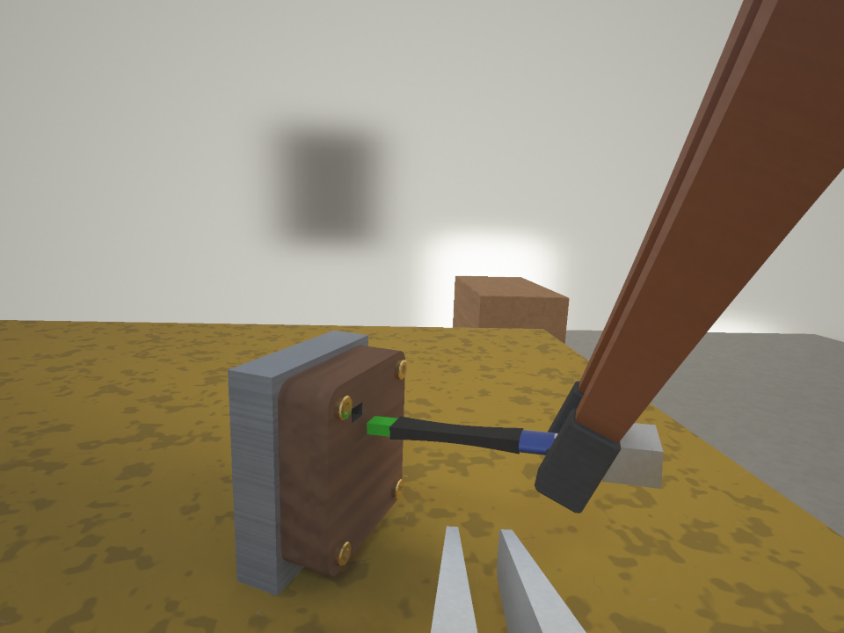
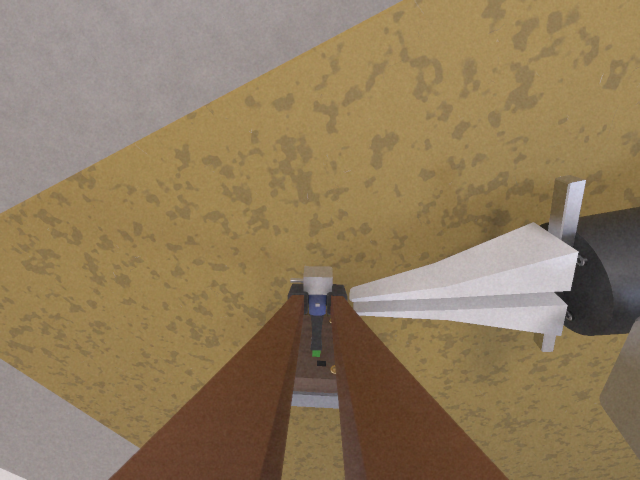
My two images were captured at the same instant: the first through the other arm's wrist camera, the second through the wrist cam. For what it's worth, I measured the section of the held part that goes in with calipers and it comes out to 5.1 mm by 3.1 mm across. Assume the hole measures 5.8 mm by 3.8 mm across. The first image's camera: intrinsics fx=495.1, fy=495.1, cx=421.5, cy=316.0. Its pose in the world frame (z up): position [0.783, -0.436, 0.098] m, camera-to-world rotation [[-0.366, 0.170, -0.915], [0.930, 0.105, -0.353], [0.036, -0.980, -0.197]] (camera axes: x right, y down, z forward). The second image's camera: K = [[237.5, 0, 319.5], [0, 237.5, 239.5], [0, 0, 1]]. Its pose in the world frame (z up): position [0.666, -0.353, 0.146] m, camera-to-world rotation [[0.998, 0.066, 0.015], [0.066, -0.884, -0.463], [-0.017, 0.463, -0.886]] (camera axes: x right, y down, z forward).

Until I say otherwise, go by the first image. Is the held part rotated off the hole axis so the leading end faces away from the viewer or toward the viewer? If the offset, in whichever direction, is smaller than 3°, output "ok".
ok
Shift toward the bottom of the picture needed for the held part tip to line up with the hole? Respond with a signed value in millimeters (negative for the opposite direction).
-2.5
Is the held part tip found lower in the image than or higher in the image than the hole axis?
Lower
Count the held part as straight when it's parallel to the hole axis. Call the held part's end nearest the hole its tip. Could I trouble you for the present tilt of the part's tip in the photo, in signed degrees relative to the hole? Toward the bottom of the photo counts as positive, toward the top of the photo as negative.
+5°
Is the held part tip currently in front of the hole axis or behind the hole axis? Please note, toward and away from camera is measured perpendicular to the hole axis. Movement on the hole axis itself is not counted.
Behind
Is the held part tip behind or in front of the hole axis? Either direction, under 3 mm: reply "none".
Behind
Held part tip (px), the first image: (370, 424)
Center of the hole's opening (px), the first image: (357, 412)
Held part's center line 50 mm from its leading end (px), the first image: (565, 445)
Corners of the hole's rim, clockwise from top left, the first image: (351, 409), (362, 401), (362, 415), (351, 423)
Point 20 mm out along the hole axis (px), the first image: (428, 426)
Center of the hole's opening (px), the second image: (321, 363)
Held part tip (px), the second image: (316, 354)
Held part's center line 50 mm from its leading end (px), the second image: (317, 300)
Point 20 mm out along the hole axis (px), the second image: (323, 342)
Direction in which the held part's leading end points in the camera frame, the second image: [-0.02, 0.85, 0.53]
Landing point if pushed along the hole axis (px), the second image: (316, 356)
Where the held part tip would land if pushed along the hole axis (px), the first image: (363, 423)
